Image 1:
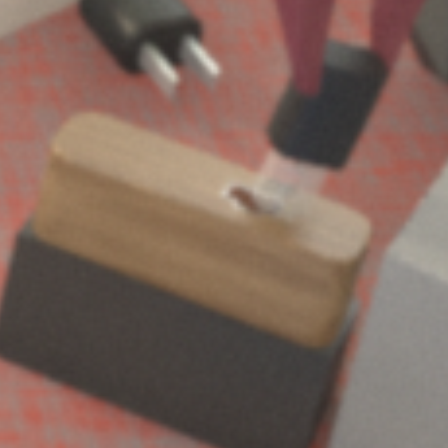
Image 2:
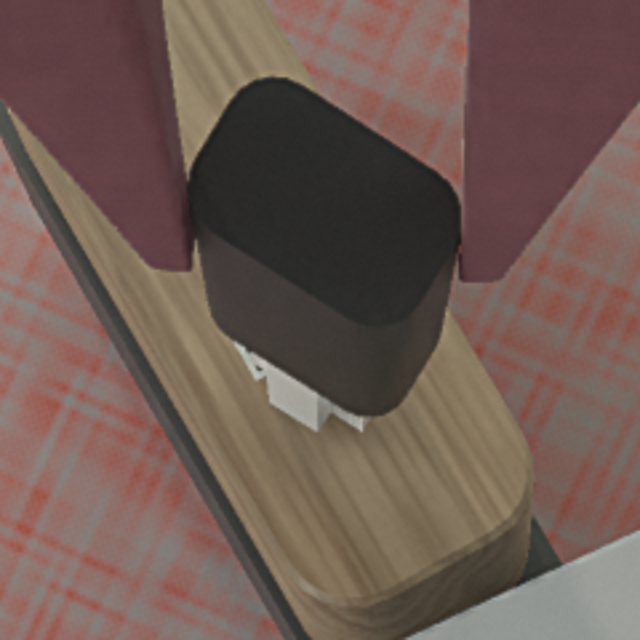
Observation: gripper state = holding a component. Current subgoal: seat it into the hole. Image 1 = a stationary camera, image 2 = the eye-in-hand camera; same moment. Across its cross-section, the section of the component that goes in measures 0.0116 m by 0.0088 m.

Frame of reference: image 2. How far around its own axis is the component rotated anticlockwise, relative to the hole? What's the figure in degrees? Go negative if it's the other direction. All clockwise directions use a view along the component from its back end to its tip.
29

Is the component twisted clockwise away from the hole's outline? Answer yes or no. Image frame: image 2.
No

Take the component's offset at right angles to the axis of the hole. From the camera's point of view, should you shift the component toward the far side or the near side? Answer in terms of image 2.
The far side

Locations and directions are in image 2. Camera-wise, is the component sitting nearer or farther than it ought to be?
nearer

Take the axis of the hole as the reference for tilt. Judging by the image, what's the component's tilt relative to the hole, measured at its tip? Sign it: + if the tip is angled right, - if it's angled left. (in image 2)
-3°

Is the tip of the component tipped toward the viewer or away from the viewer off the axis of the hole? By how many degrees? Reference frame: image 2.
away, 8 deg

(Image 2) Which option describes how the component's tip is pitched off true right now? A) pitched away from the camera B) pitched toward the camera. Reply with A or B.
A
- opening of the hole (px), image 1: (253, 199)
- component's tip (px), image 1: (278, 204)
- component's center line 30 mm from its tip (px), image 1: (331, 94)
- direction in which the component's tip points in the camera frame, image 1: [-0.33, 0.86, 0.39]
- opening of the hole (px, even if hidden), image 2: (298, 318)
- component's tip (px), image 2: (325, 365)
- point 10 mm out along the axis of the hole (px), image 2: (287, 267)
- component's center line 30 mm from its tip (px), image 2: (325, 251)
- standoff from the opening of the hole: 1.1 mm
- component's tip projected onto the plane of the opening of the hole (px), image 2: (326, 370)
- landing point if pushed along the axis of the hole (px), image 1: (277, 208)

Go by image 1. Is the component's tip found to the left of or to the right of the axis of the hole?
right
